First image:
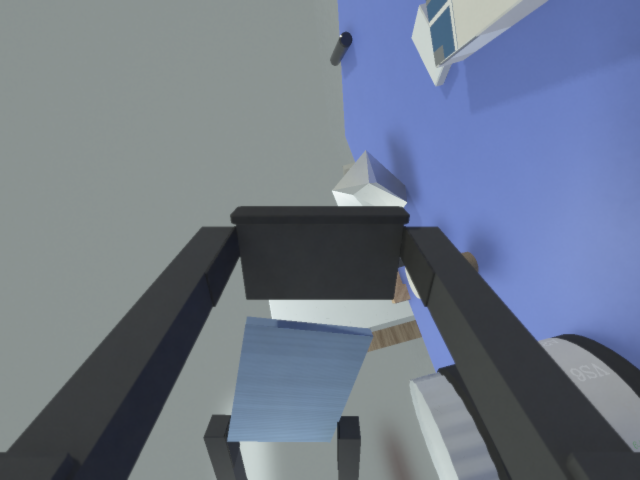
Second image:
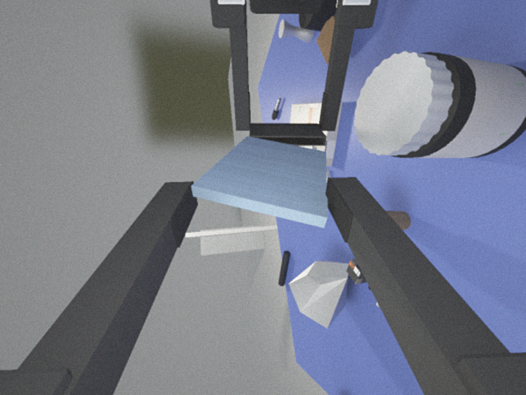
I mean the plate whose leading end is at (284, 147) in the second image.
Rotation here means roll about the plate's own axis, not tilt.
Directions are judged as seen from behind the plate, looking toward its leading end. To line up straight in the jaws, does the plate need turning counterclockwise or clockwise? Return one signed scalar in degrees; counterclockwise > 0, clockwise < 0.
+8

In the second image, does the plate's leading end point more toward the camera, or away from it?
away

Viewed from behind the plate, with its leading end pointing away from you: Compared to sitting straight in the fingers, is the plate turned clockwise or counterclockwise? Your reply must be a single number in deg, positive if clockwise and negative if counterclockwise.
+8

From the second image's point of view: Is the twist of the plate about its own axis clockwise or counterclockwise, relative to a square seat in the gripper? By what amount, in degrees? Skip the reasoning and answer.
clockwise, 8°

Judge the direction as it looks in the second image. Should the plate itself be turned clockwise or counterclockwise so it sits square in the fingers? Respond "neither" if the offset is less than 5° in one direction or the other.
counterclockwise
